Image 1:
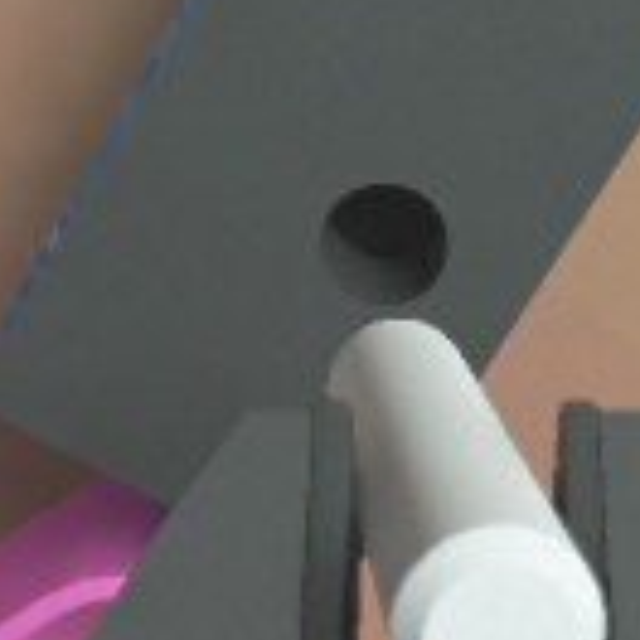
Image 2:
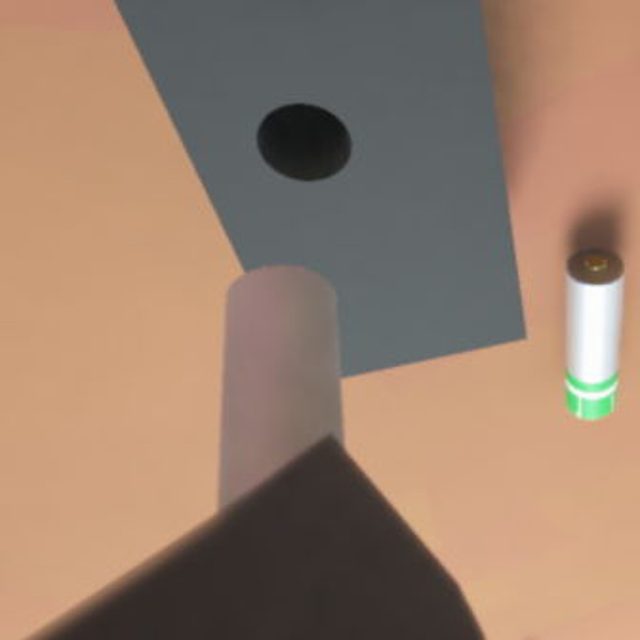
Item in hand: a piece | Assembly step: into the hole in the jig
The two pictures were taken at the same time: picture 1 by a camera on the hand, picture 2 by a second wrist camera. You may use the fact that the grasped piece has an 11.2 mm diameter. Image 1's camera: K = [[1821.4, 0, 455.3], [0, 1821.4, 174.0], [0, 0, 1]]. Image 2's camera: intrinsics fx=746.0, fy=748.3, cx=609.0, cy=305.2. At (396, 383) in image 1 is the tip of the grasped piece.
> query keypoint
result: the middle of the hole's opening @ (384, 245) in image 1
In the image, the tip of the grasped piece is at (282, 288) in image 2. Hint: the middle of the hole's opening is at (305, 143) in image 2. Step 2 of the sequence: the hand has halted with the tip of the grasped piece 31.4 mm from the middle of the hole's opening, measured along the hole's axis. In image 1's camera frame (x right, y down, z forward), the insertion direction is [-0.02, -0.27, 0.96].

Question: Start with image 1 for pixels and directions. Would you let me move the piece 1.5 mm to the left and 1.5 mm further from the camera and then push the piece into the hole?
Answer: No. That move goes the wrong way. Tilt the piece's rear end 6° to the left and 9° further from the camera, pivoting on its tip. Move the piece 1.5 mm to the left and 1.5 mm nearer to the camera. Then slide it straight in.
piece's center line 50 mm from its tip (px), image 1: (485, 602)
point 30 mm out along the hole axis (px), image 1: (378, 358)
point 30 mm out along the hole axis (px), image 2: (302, 280)
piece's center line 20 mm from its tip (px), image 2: (284, 448)
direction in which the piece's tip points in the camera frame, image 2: [-0.25, -0.79, 0.56]
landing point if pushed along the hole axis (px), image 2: (289, 142)
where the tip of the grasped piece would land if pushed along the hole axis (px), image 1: (399, 260)
